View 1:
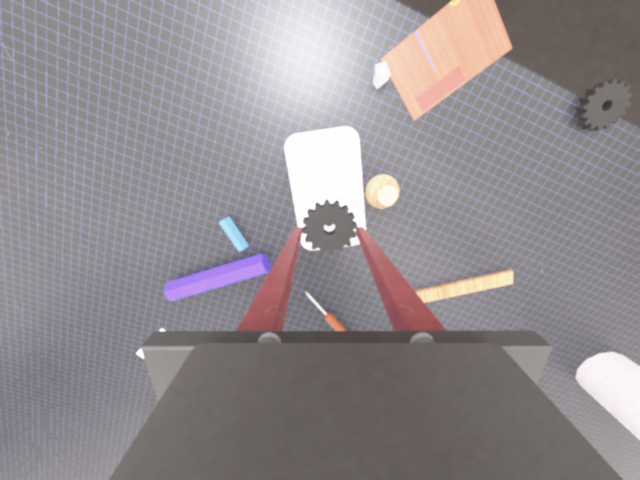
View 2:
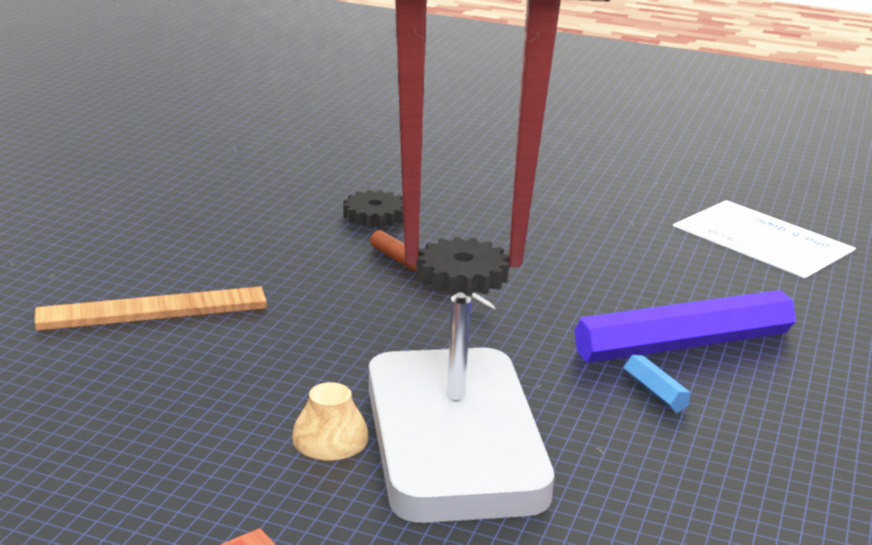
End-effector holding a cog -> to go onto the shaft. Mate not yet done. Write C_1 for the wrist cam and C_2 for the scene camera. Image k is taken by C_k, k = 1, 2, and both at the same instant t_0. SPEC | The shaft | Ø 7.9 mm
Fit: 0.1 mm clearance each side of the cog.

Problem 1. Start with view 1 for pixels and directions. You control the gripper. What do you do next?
It's lined up and straight, so push it straight on.
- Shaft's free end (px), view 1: (328, 221)
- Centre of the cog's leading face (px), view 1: (329, 225)
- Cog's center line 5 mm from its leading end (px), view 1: (329, 227)
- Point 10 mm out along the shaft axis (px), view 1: (329, 225)
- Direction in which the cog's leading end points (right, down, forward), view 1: [0.00, -0.35, 0.94]
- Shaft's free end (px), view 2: (461, 295)
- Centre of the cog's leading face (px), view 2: (462, 274)
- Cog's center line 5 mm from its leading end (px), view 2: (463, 263)
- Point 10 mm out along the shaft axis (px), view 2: (462, 272)
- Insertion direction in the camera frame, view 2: [-0.04, 0.89, 0.45]
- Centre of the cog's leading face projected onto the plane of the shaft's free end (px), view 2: (461, 295)
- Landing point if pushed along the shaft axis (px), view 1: (328, 221)
